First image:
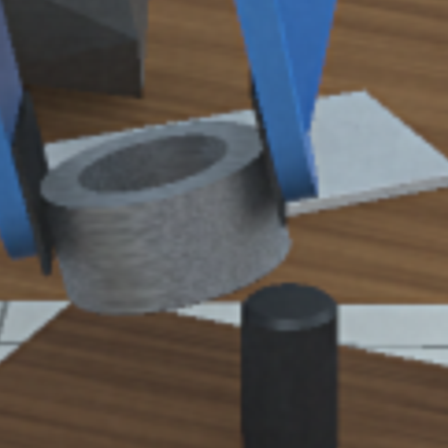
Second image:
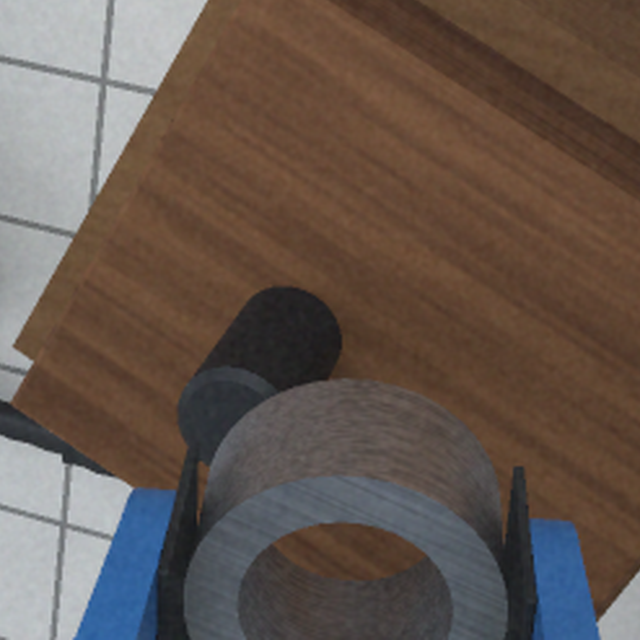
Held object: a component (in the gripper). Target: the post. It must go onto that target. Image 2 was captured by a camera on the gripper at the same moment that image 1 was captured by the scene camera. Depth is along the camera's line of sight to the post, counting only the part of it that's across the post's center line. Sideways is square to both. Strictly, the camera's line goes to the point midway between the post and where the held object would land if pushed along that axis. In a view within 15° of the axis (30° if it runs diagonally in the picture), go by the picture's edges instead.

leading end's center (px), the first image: (179, 268)
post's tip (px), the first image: (289, 301)
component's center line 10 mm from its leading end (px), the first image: (161, 197)
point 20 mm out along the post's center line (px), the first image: (288, 157)
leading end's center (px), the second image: (352, 502)
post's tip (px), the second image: (231, 427)
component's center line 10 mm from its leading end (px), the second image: (347, 573)
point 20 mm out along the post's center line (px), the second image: (159, 542)
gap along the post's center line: 3.2 mm
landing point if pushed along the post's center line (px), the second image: (360, 484)
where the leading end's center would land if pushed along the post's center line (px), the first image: (179, 291)
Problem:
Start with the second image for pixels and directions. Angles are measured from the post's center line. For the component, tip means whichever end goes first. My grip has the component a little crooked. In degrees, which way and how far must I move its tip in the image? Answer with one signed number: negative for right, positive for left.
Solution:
-12.6°
